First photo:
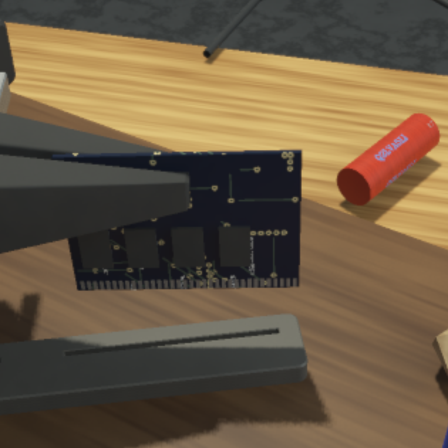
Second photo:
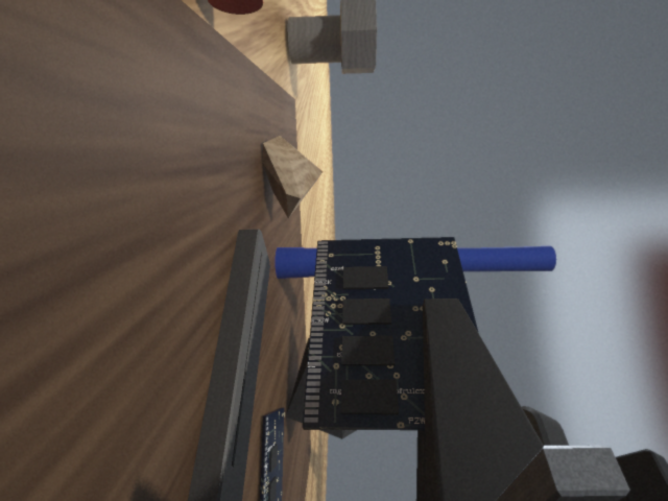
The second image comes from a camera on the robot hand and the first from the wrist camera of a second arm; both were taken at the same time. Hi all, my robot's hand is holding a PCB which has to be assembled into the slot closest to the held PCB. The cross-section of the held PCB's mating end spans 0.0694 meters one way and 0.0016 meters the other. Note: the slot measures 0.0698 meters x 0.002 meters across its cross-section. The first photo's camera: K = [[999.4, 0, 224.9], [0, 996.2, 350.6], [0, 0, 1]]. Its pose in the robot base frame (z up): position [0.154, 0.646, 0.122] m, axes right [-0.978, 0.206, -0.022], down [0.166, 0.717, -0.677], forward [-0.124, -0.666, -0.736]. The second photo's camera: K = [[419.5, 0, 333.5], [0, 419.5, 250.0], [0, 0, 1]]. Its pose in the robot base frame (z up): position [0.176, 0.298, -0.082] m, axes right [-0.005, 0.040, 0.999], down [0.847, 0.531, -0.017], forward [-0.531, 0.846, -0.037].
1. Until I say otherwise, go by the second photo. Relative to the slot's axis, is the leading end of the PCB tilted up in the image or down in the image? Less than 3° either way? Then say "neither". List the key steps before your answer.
Leading end at (311, 318)
50 mm back along its center line: (472, 315)
If it were straight, that would be at (471, 316)
The difference has a component of 0.3 px up in the image
At about 3.27 px/mm, that's 0.3 / 3.27 = 0.1 mm
Its tail end leans asin(0.1 / 50) = 0° that way
Answer: neither

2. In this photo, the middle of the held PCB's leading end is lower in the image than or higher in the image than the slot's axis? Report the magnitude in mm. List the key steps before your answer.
Leading end at (311, 318), slot at (249, 343)
Gap along the axis ≈ 19.7 mm
Pushed straight in, it lands at (249, 318)
Its miss has a component of 24.4 px up in the image
Scale that way ≈ 3.21 px/mm
Offset = 24.4 / 3.21 = 7.6 mm
Answer: higher, 7.6 mm

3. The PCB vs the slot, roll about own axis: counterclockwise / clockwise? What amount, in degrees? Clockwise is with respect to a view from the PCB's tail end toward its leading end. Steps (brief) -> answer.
Across its leading end, its midline runs from (302, 423) to (317, 244)
Matched to the slot, that would run from (304, 429) to (316, 235)
So it's rolled about 8° clockwise
Answer: clockwise, 8°

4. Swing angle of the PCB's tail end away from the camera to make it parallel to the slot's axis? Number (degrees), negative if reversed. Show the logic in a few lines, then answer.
If it were straight, the PCB would be seen about 85° from end-on
It's seen about 83° from end-on
Its tail end leans 85 - 83 = 2° towards the camera, so its leading end points away from the camera
Answer: 2

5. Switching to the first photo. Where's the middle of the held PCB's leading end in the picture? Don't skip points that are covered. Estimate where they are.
(188, 287)

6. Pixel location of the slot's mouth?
(172, 341)

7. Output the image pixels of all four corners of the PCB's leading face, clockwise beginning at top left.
(82, 287), (294, 284), (294, 287), (81, 290)

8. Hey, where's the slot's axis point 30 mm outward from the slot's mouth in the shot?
(166, 274)

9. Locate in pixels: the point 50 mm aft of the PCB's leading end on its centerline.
(176, 154)

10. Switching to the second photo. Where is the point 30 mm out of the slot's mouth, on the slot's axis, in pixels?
(344, 342)

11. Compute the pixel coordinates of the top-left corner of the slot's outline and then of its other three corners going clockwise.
(261, 254), (262, 257), (234, 462), (232, 460)

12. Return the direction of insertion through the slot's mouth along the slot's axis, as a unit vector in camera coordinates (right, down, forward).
[-1.00, 0.02, 0.04]

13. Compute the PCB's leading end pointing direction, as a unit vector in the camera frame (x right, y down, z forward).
[-1.00, 0.02, 0.07]

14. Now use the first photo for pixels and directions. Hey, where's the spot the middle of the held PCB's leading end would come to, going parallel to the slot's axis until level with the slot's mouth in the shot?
(190, 330)
